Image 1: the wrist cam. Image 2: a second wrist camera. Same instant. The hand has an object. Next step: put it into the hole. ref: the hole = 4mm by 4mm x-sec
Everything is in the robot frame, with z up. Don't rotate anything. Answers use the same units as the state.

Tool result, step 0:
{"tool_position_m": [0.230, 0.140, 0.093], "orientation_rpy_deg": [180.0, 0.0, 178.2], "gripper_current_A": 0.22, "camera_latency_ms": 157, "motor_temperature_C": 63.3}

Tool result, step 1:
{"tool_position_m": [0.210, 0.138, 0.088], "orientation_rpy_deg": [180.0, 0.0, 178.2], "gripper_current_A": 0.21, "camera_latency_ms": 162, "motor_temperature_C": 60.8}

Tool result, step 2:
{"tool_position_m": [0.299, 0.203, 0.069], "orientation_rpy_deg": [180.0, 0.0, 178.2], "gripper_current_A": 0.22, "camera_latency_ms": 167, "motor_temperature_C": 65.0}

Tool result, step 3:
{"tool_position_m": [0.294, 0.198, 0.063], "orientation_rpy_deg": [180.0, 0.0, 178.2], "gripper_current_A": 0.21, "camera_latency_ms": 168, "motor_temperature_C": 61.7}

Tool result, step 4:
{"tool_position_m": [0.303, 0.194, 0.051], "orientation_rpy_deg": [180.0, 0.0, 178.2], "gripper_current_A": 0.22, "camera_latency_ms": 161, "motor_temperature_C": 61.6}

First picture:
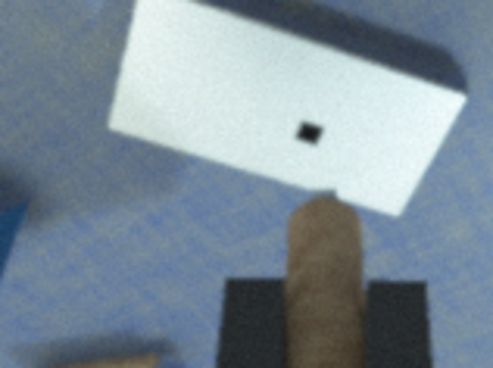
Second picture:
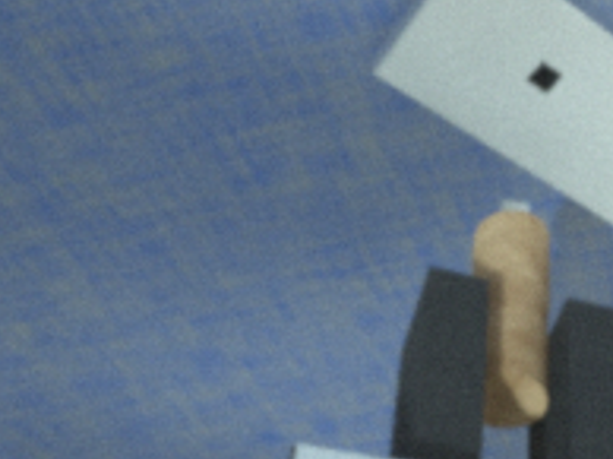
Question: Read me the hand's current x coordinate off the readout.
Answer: 0.303 m
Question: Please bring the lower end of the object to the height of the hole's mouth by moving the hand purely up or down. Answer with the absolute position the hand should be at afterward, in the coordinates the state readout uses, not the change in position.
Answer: [0.303, 0.194, 0.028]
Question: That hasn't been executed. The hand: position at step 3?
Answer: [0.294, 0.198, 0.063]
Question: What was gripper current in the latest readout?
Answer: 0.22 A
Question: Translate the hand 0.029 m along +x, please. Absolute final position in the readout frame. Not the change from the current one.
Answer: [0.332, 0.194, 0.051]
